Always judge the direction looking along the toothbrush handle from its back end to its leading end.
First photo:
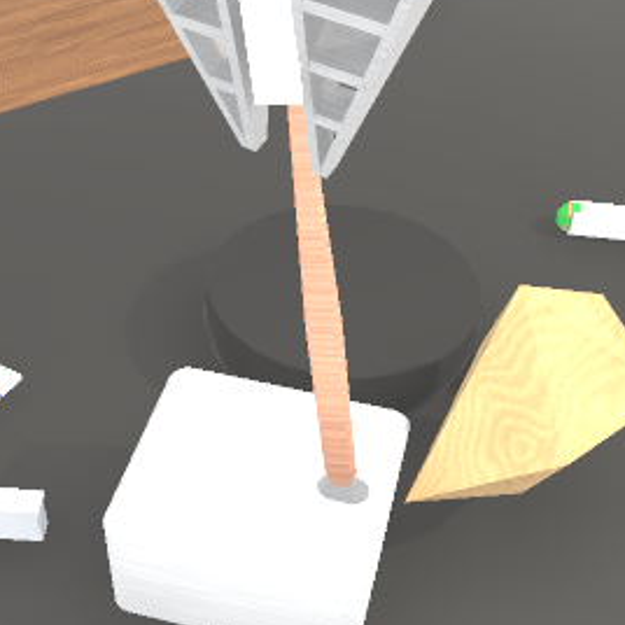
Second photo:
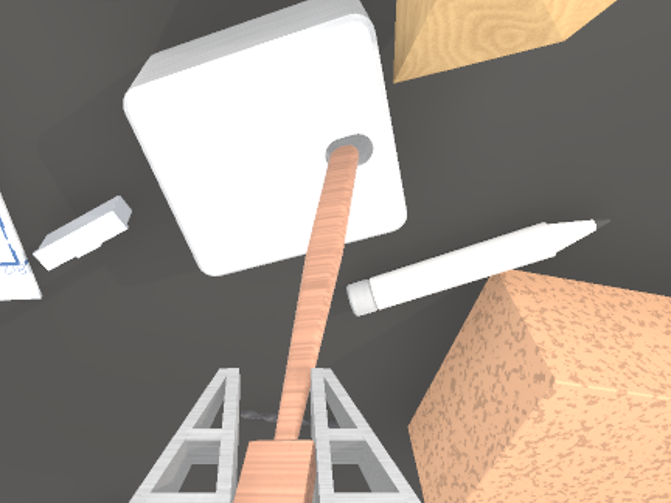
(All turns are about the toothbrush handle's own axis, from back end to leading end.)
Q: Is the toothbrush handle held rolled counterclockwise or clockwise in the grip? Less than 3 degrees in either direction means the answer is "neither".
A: counterclockwise
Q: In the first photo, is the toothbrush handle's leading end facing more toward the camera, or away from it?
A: away
